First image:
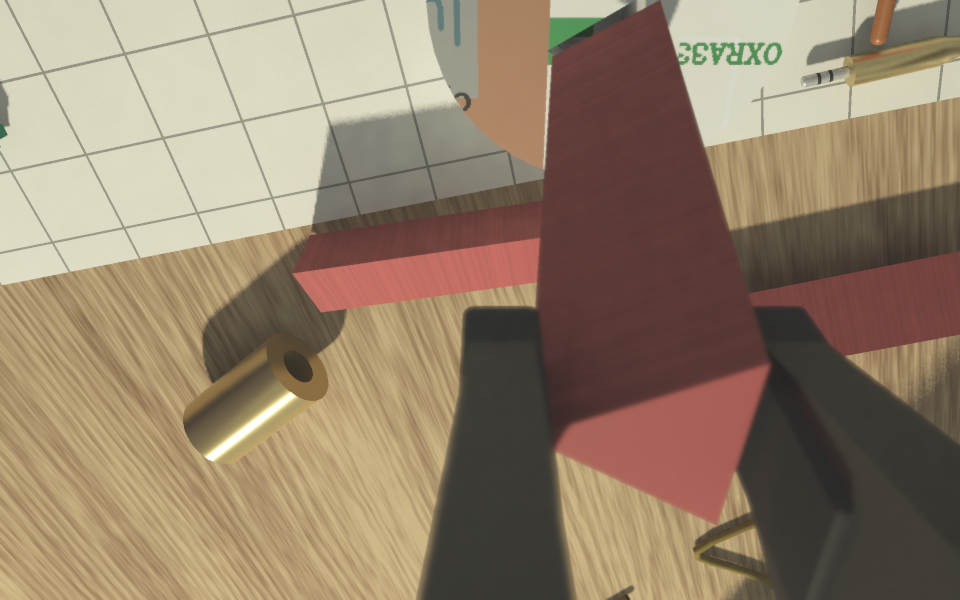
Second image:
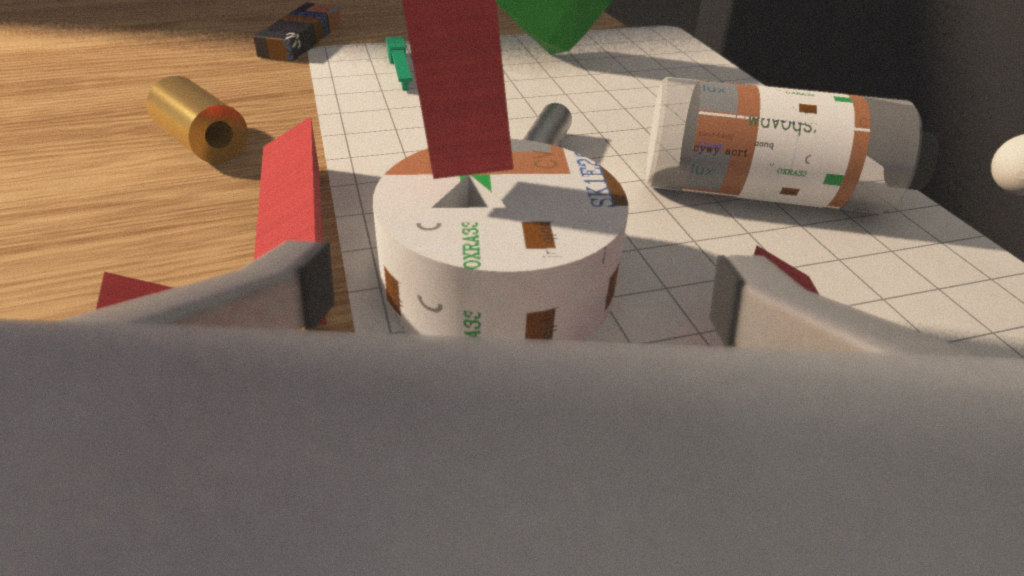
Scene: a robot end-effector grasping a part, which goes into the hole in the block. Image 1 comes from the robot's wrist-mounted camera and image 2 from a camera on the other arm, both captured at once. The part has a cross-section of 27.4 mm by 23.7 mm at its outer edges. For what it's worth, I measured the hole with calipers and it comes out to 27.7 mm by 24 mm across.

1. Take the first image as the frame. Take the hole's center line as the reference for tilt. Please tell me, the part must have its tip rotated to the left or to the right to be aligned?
To the left.
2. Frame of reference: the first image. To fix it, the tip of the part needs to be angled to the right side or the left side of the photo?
It needs to be angled to the left side.
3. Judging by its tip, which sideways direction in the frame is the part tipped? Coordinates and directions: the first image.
Right
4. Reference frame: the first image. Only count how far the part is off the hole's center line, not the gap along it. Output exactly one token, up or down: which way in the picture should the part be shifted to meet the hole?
down
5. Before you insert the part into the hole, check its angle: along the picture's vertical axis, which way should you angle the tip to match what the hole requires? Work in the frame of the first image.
Down
